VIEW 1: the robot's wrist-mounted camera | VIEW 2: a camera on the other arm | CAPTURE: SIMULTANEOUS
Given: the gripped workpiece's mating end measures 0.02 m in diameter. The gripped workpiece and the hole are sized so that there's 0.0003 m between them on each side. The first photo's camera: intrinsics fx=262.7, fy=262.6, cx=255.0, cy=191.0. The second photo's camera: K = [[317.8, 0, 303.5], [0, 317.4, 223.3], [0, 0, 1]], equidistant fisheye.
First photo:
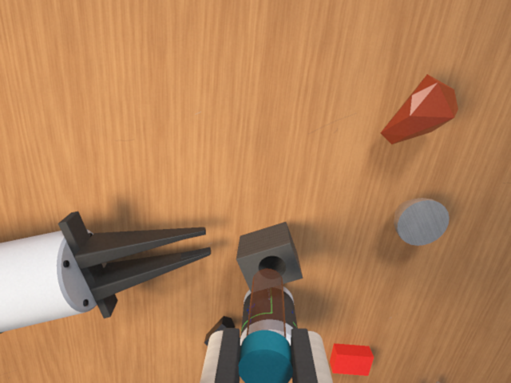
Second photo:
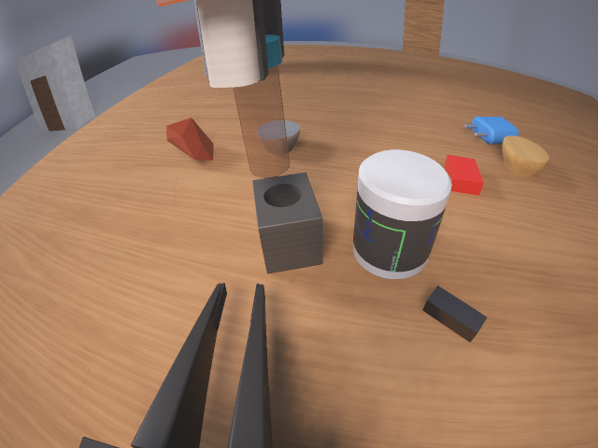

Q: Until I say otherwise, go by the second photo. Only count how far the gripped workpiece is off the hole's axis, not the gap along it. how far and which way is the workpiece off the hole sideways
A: 4.8 mm left
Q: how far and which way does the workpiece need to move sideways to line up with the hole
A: 4.8 mm right
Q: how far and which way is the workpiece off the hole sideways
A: 4.8 mm left
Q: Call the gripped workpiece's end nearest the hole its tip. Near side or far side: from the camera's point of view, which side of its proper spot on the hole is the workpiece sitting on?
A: Near side
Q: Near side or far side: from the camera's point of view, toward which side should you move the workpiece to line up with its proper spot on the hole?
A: Far side
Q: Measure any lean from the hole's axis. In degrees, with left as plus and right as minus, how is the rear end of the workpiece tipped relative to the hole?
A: +2°
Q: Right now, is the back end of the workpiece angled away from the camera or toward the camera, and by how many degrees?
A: Toward the camera, 2 degrees
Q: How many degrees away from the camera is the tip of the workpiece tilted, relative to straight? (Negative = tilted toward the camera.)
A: 2°
